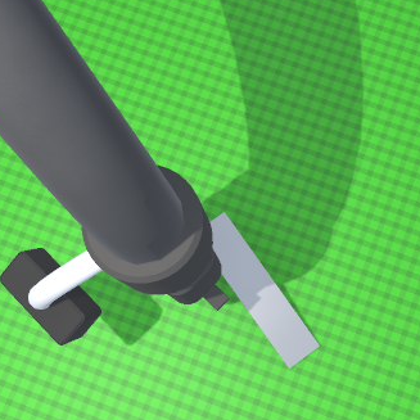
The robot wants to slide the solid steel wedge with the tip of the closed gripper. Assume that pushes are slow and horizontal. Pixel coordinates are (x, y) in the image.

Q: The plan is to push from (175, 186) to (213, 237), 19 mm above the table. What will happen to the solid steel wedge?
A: It slides along with almost no turn.
